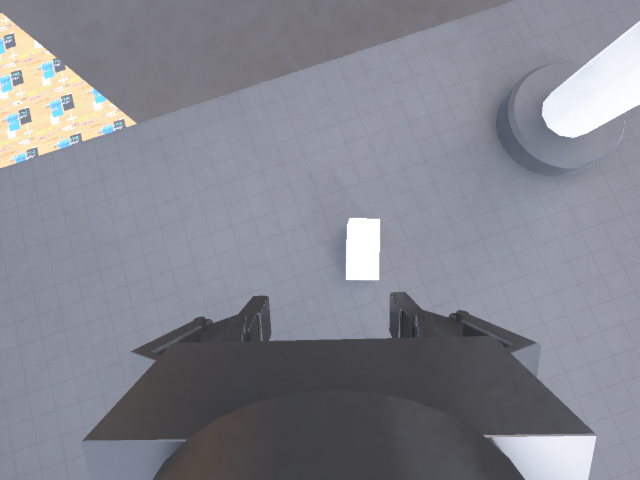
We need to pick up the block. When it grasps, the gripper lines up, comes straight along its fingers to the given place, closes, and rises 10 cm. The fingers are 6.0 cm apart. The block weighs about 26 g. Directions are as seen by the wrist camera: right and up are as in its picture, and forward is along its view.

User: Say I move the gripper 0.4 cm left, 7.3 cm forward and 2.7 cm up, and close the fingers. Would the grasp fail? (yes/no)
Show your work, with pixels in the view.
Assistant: Open fingertips: (281, 254) and (361, 251)
Their height above the table: 1.9 cm
Way in: a finger hits the block at (367, 271).
Answer: yes

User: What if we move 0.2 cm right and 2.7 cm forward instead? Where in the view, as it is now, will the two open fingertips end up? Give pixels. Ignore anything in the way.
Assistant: (281, 303) and (382, 300)

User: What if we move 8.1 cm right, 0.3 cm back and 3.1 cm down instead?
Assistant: (432, 378) and (555, 375)
